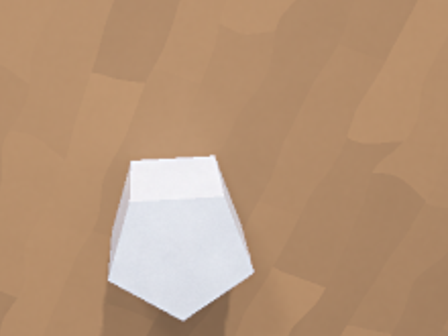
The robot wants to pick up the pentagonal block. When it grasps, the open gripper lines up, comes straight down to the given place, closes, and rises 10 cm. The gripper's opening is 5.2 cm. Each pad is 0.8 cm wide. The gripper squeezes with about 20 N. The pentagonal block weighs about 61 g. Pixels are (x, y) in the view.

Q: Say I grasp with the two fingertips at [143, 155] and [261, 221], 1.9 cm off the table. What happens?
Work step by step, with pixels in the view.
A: Way in: clear.
The fingers overlap it by 1.8 cm from their tips.
They meet a corner or a slope.
That's too steep for friction to hold.
Answer: It slips out as the fingers close.
